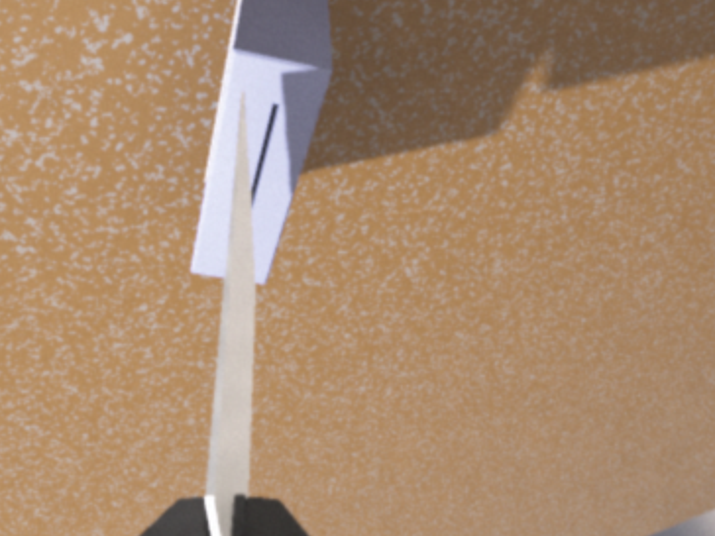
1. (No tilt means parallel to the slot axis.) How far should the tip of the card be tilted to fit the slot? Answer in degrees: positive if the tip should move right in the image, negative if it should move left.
+2°

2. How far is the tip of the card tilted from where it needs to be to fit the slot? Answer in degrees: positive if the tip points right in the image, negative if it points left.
-2°

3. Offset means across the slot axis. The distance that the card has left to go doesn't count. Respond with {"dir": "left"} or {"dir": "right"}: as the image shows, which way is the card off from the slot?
{"dir": "left"}

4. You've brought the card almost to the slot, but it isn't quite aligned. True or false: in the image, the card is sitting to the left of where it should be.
True

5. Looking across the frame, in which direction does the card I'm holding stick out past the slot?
To the left.

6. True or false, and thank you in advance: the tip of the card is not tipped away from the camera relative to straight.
False

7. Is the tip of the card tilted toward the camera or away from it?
away

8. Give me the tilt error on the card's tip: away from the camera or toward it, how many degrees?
Away from the camera, 3°

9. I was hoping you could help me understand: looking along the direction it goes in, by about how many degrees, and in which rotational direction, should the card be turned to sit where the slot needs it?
13° clockwise

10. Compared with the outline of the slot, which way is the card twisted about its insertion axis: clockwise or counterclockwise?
It's twisted counterclockwise.

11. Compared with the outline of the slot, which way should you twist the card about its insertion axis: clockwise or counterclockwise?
Twist it clockwise.

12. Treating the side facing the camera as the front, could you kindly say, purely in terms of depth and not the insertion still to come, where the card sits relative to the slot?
In front of it
